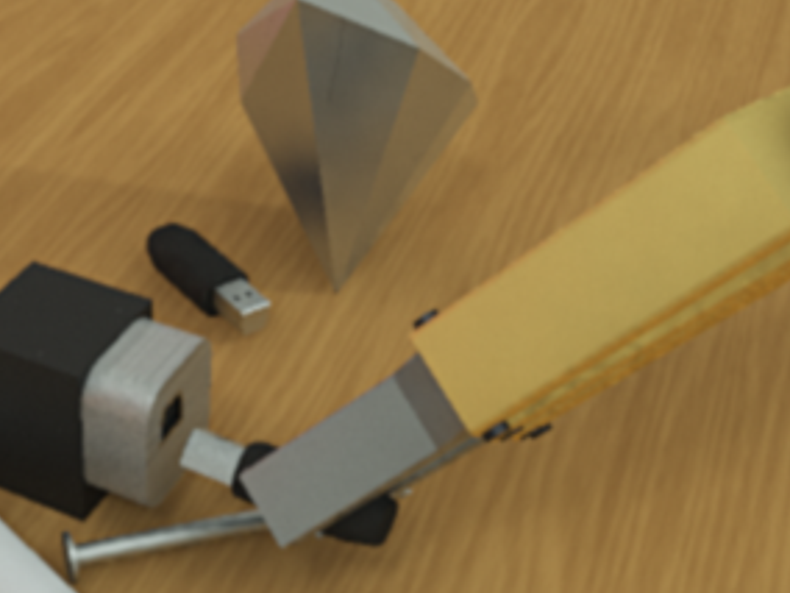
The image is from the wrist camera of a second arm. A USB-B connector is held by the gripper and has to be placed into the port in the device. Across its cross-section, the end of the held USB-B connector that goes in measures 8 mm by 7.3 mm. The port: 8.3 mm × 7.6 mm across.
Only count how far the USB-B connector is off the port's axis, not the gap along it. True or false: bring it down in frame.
False
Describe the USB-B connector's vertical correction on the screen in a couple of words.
Move it up
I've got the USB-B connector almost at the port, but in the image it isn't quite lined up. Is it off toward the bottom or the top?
bottom
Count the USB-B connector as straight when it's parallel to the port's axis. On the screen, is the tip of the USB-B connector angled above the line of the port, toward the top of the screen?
Yes
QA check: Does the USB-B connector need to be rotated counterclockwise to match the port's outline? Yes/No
Yes
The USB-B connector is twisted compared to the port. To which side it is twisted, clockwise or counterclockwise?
Clockwise
